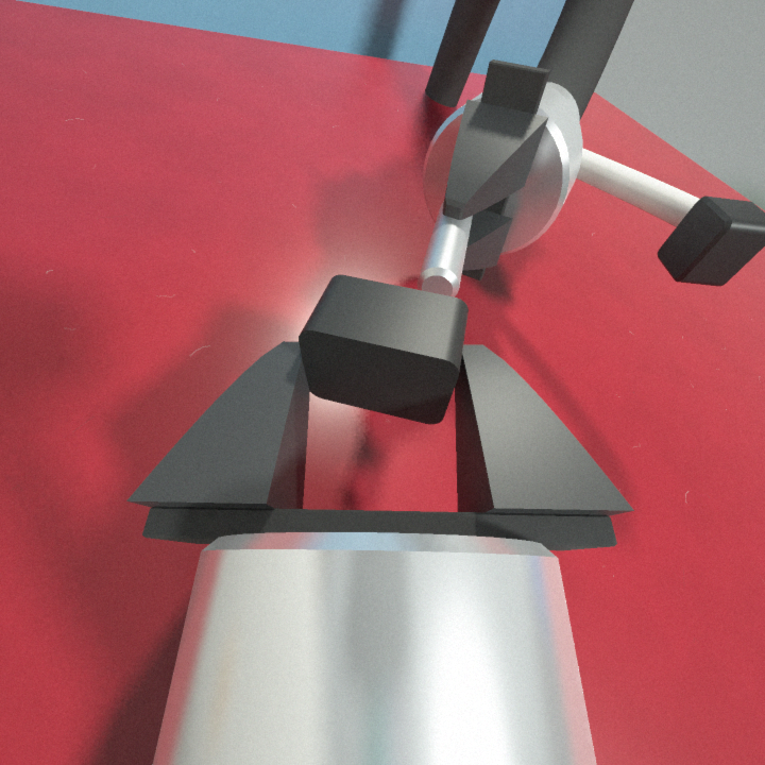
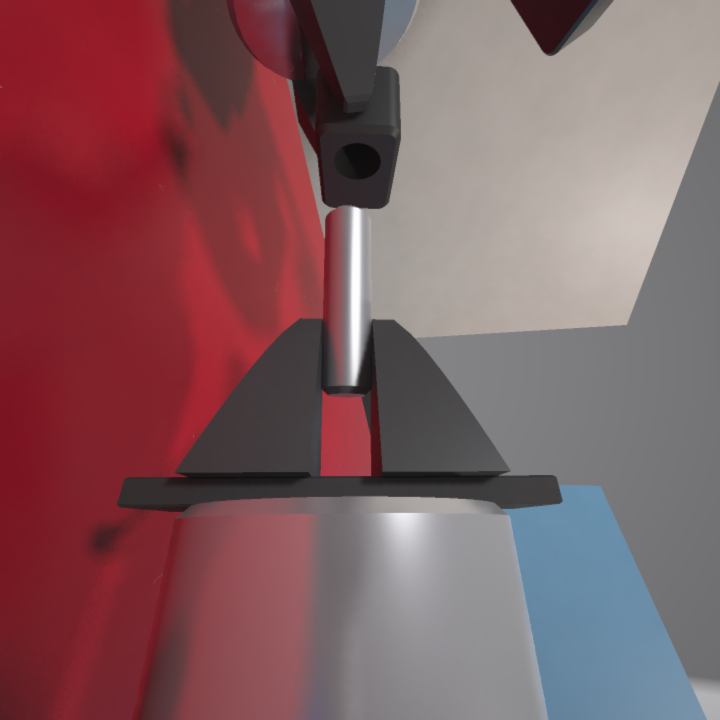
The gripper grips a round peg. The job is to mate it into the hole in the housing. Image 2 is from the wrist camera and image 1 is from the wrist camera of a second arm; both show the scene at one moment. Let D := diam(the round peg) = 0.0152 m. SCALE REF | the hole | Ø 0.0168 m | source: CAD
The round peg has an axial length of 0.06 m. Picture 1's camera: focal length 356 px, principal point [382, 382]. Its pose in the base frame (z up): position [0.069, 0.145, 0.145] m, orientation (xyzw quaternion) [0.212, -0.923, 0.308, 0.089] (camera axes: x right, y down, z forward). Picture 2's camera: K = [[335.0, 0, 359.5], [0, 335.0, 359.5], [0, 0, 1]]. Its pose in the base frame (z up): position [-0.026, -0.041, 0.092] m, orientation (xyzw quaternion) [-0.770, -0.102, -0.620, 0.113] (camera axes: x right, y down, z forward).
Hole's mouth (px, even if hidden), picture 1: [416, 325]
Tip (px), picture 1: [437, 289]
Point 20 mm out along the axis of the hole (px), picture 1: [427, 286]
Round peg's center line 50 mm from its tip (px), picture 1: [453, 221]
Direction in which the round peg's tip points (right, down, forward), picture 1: [-0.24, 0.76, -0.61]
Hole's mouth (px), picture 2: [357, 162]
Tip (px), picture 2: [348, 216]
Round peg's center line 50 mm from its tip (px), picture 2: [346, 363]
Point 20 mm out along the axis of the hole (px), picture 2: [357, 212]
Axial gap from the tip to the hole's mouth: 24 mm
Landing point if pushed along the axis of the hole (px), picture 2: [348, 154]
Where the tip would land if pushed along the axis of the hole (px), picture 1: [425, 334]
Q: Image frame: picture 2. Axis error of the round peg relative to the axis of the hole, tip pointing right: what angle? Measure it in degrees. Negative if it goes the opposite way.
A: 0
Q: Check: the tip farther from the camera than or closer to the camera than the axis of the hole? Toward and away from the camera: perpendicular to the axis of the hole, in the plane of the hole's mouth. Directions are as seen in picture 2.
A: Closer
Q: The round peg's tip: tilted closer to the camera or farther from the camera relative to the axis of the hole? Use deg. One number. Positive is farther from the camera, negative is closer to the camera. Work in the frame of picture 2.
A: 0
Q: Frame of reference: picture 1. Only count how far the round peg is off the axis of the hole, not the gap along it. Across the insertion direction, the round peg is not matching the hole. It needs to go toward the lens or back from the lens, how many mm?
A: Toward the lens, 3 mm.
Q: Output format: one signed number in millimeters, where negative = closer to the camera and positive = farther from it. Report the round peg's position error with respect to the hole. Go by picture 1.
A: 3
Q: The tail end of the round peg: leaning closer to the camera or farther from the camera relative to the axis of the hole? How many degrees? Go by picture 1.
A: 0°
